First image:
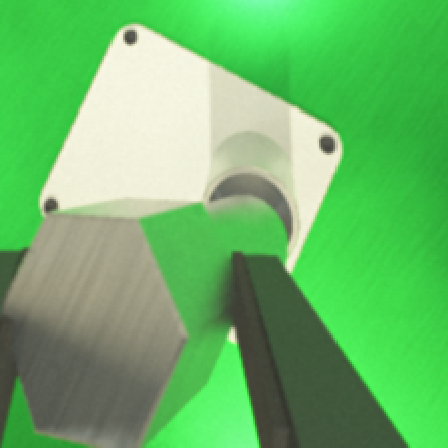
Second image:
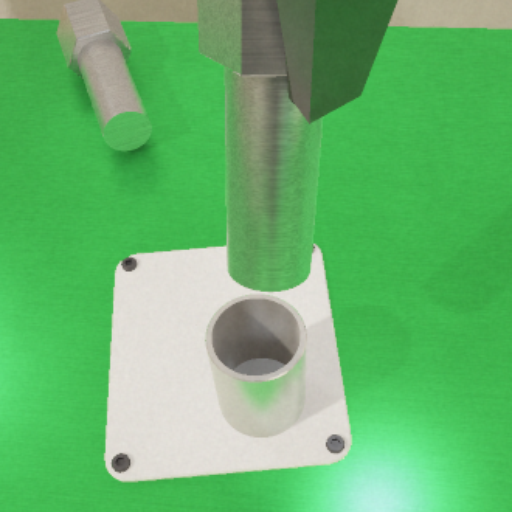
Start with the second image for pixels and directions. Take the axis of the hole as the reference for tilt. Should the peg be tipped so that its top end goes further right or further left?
left
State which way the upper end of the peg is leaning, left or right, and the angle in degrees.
Right, 5 degrees
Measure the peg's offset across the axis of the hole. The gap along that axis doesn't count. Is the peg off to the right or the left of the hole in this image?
The right
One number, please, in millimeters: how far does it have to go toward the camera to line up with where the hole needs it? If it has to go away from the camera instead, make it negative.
+2.3 mm
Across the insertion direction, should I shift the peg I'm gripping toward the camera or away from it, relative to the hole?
I should shift it toward the camera.
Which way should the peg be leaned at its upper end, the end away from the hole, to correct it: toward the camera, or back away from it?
Toward the camera
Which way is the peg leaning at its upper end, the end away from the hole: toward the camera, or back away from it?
Back away from it
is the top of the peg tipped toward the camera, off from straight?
no
